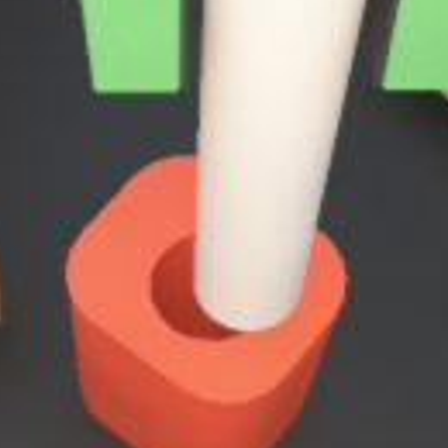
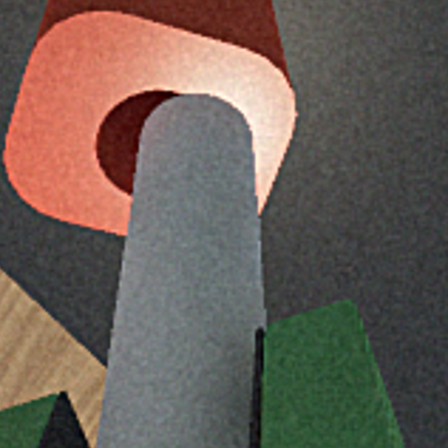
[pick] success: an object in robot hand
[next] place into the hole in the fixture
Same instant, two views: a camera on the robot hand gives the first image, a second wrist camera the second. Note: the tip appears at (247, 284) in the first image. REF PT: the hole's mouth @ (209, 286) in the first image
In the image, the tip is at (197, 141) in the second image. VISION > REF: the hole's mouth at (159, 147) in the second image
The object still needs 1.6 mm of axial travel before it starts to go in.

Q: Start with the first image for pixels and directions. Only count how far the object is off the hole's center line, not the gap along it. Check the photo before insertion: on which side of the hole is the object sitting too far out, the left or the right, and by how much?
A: The right, 6.1 mm
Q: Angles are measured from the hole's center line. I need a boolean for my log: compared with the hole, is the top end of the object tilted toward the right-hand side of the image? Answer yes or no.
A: no
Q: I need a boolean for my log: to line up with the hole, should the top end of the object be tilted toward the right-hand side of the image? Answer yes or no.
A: yes
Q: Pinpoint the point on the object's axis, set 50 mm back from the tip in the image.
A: (271, 97)
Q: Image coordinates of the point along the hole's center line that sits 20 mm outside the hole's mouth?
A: (217, 226)
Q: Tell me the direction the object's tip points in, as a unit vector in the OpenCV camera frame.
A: [0.03, 0.35, 0.94]
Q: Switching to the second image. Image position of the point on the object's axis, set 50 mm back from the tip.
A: (189, 346)
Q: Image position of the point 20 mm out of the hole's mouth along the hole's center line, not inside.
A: (157, 214)
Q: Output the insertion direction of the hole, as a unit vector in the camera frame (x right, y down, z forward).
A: [-0.11, -0.40, 0.91]
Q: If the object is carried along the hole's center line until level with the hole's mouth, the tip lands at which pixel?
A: (197, 136)
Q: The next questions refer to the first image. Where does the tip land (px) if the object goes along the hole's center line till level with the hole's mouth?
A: (246, 288)
